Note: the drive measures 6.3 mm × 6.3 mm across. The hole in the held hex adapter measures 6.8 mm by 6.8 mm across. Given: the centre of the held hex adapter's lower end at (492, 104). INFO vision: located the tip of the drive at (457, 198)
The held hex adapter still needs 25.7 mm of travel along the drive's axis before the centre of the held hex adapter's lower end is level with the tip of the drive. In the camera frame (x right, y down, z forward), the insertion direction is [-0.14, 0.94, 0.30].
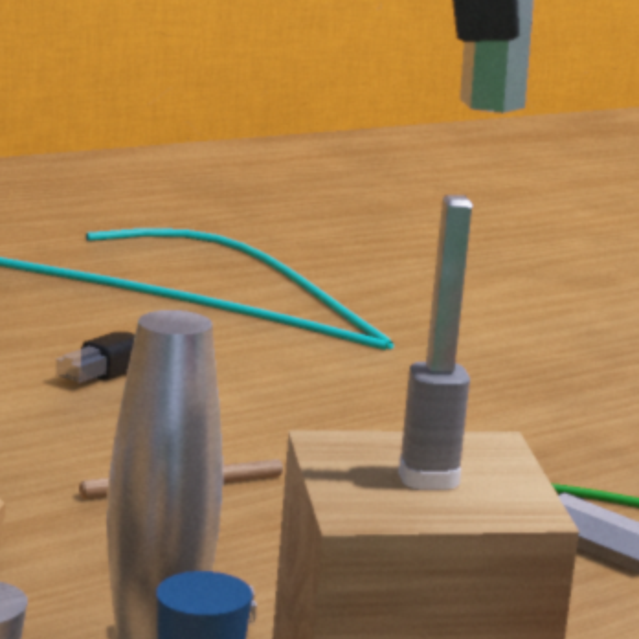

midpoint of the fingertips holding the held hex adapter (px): (495, 35)
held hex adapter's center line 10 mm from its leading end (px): (495, 63)
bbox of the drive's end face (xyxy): [445, 194, 470, 201]
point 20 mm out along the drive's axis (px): (466, 118)
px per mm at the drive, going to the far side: 1.1
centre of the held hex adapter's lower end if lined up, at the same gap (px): (468, 95)
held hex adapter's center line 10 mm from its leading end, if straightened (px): (496, 63)
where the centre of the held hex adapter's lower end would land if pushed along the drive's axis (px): (481, 208)

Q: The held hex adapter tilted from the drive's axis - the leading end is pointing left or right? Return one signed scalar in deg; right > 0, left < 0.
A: 1.8

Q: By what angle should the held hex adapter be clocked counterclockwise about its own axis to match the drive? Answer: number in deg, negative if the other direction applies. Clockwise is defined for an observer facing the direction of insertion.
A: 23.4

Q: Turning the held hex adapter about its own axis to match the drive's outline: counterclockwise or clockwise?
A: counterclockwise

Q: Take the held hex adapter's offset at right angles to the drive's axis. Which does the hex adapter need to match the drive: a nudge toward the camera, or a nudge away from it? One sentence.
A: It needs a nudge away from the camera.

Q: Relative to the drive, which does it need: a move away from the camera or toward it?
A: away

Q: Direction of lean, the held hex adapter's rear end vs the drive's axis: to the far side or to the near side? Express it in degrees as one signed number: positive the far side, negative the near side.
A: -2.4
